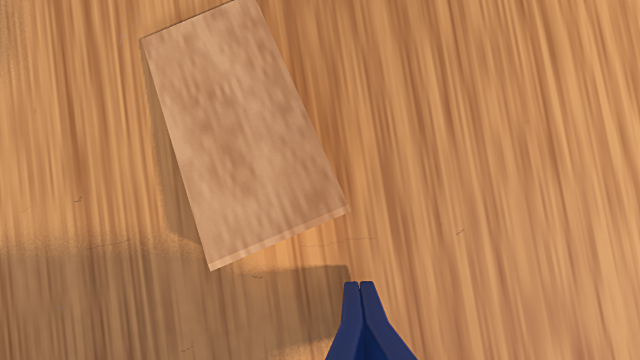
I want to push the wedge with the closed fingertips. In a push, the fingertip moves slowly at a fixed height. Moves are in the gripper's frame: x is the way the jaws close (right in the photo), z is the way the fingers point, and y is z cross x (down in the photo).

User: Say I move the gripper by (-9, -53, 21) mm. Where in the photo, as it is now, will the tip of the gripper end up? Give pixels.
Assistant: (328, 137)

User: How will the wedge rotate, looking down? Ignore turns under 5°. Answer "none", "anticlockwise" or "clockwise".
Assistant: anticlockwise
